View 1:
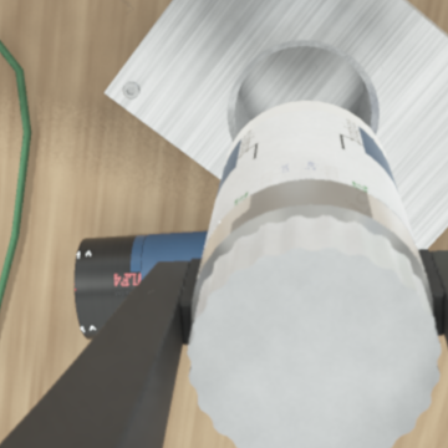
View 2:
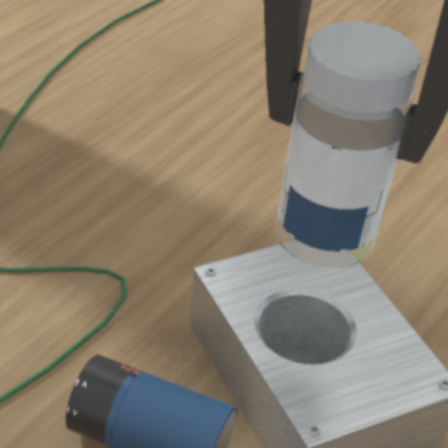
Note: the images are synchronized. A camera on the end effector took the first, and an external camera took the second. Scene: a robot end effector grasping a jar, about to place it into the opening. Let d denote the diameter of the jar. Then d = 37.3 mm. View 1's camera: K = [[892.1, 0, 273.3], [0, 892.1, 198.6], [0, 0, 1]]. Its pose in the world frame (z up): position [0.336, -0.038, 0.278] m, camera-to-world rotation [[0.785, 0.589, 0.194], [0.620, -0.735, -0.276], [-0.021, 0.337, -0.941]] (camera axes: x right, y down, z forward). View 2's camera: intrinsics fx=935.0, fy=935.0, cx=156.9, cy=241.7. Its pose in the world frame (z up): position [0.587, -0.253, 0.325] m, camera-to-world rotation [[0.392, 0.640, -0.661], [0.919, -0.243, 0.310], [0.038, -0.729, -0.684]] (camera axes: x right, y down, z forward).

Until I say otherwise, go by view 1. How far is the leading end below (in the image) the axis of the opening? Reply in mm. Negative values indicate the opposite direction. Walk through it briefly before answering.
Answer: Leading end at (306, 179), opening at (303, 116)
Gap along the axis ≈ 51.1 mm
Pushed straight in, it lands at (303, 121)
Its miss has a component of 5.6 px down in the image
Scale that way ≈ 3.48 px/mm
Offset = 5.6 / 3.48 = 1.6 mm
Answer: 1.6
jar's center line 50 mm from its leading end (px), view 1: (309, 271)
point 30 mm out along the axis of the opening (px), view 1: (304, 146)
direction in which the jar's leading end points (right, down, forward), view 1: [0.02, -0.34, 0.94]
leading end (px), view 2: (323, 237)
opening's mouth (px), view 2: (305, 325)
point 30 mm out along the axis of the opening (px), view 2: (316, 274)
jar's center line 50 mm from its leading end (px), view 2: (347, 129)
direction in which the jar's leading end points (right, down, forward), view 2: [-0.04, 0.73, 0.68]
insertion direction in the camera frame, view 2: [-0.04, 0.73, 0.68]
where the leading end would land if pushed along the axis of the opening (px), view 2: (304, 327)
